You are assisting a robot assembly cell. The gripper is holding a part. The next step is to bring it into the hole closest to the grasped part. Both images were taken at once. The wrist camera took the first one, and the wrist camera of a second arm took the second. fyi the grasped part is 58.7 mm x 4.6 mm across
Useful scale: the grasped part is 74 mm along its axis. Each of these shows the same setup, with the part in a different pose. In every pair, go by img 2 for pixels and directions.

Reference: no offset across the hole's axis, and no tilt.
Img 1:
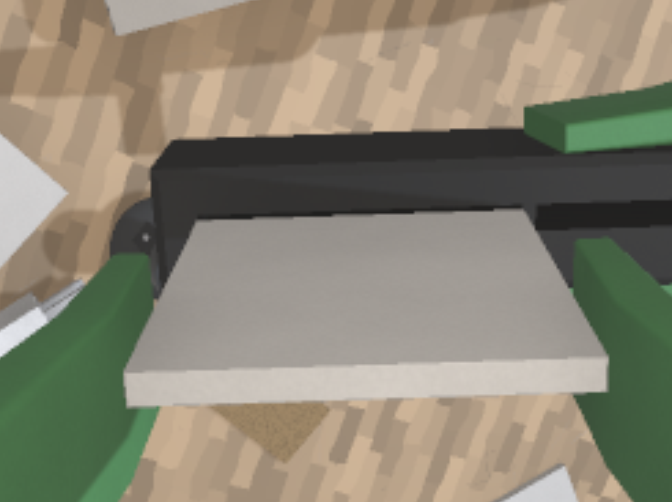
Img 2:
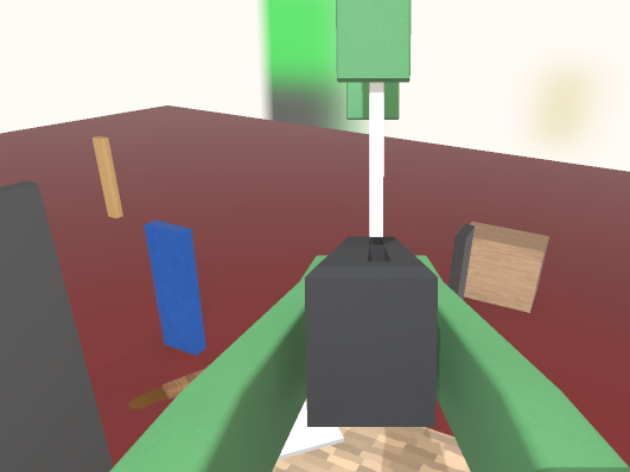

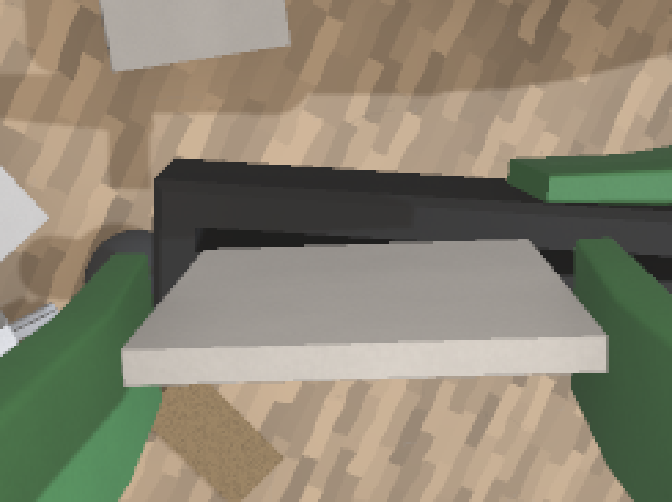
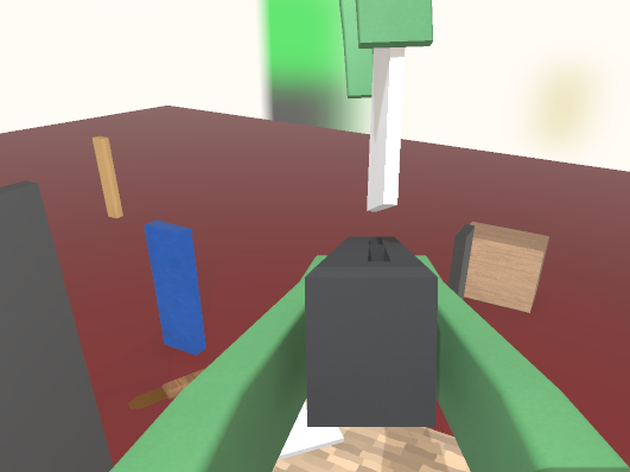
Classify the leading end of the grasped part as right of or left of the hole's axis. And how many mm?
right, 1.6 mm

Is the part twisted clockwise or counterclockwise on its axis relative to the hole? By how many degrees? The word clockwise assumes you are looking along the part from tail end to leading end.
counterclockwise, 6 degrees

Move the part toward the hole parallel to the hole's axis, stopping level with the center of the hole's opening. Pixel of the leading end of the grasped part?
(379, 241)

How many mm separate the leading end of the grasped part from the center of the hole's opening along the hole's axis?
12.4 mm

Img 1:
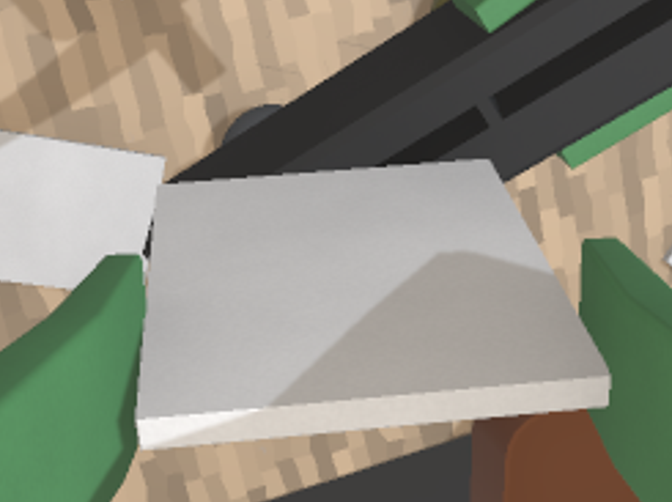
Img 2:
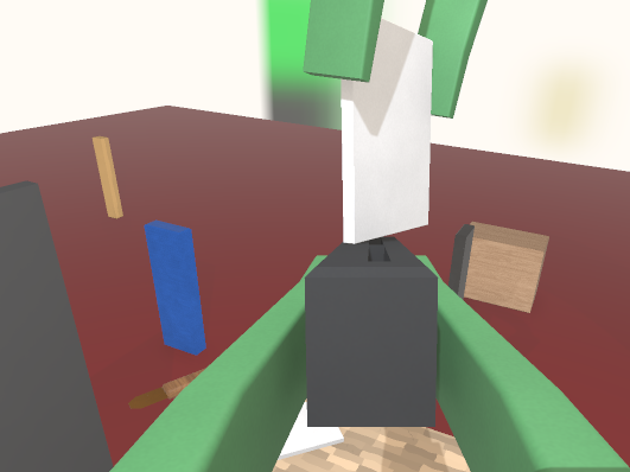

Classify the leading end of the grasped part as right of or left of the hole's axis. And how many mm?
right, 5.9 mm

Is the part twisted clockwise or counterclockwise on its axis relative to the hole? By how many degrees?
clockwise, 31 degrees

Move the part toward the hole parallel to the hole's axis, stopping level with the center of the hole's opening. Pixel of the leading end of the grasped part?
(390, 240)

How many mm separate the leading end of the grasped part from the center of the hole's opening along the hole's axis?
3.1 mm

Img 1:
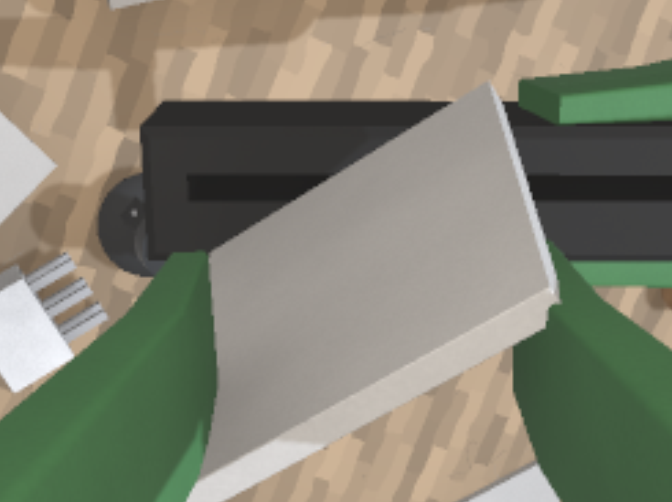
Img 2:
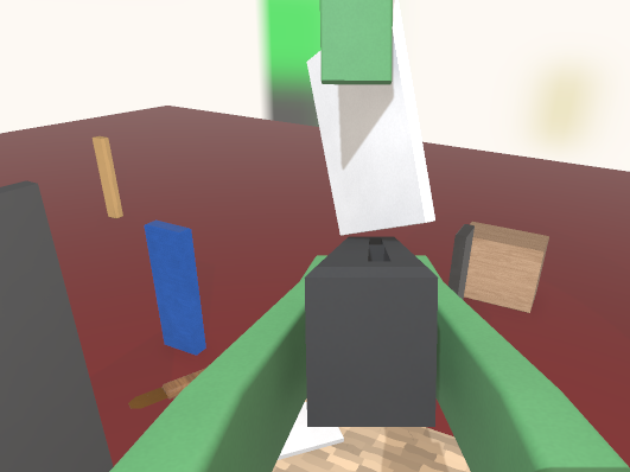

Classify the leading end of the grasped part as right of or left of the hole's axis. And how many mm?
right, 2.6 mm

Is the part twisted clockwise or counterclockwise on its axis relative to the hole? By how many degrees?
counterclockwise, 34 degrees

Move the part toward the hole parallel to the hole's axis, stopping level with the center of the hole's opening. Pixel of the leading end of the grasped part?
(382, 240)

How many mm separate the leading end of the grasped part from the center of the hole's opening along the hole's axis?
4.5 mm

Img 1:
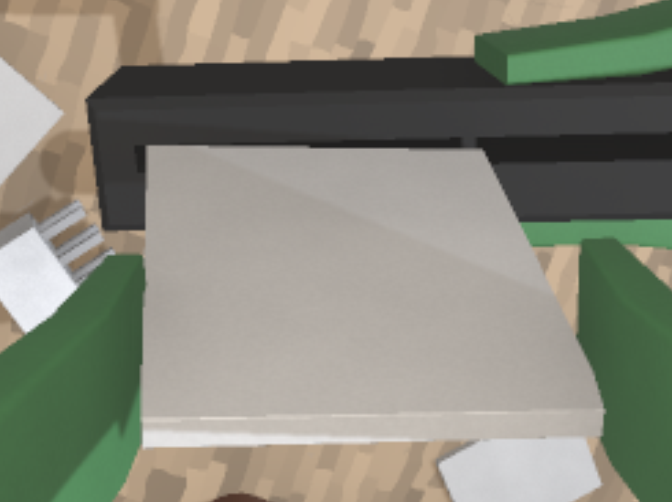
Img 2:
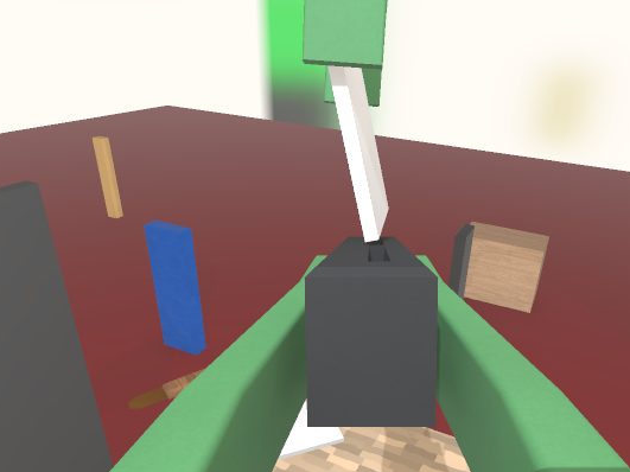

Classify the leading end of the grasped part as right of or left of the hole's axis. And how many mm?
right, 1.1 mm

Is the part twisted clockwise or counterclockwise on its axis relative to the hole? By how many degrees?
clockwise, 6 degrees

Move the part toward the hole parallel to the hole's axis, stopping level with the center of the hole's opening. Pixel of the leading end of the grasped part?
(378, 241)

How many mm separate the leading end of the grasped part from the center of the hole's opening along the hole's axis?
6.8 mm
